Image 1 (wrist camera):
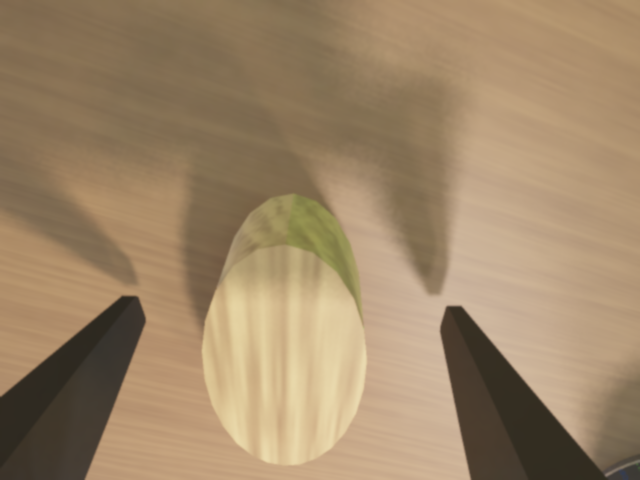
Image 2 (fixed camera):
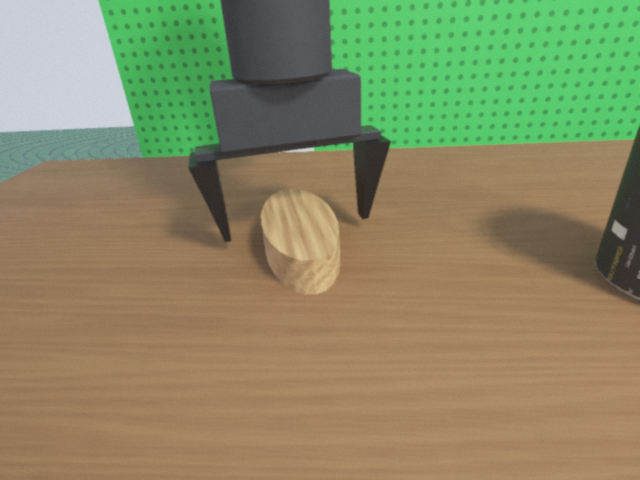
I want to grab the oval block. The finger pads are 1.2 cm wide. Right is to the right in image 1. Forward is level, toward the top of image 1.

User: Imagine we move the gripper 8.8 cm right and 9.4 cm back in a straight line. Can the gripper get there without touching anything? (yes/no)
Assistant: no
